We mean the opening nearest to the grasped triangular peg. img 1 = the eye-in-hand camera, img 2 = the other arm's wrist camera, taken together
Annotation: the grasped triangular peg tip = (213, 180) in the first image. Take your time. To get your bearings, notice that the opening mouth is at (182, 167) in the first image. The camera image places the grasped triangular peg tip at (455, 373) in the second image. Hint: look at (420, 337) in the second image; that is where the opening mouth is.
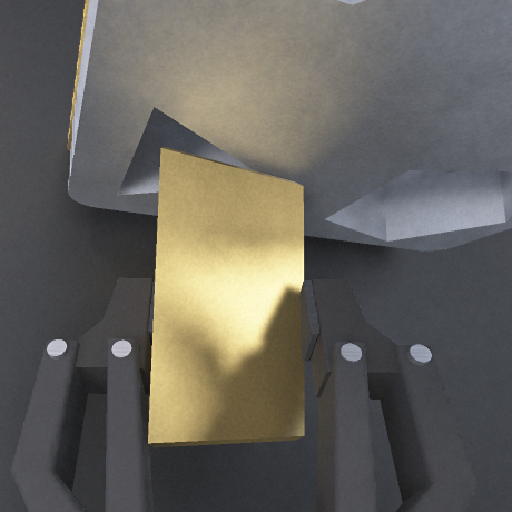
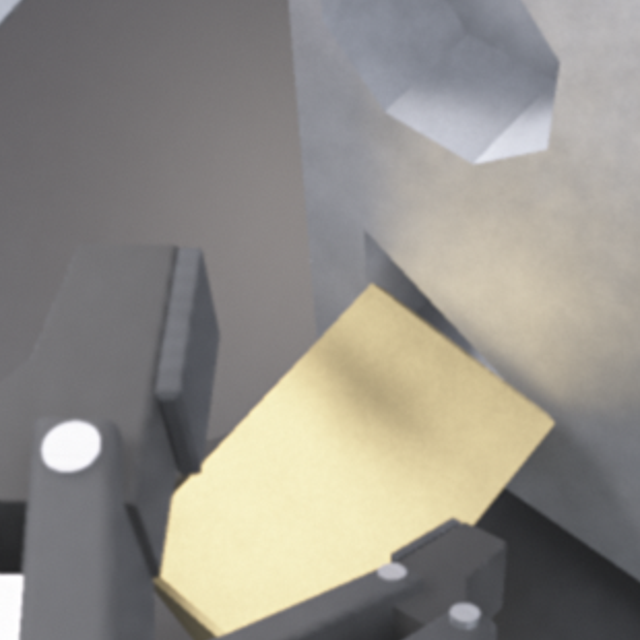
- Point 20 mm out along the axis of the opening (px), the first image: (181, 238)
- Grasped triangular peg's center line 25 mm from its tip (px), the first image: (210, 267)
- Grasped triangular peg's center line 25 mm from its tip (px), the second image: (376, 465)
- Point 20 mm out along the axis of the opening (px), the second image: (357, 406)
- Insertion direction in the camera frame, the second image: [0.63, -0.65, 0.43]
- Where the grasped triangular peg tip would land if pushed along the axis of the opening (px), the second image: (459, 369)
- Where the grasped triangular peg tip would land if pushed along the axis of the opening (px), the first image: (213, 176)

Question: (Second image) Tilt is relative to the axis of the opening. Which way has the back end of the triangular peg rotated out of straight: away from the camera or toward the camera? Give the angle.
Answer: Away from the camera, 3°

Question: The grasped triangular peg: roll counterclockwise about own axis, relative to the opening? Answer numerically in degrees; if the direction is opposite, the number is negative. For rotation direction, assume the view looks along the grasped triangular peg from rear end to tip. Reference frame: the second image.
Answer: 20

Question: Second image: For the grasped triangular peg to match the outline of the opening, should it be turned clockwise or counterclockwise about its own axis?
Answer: Clockwise
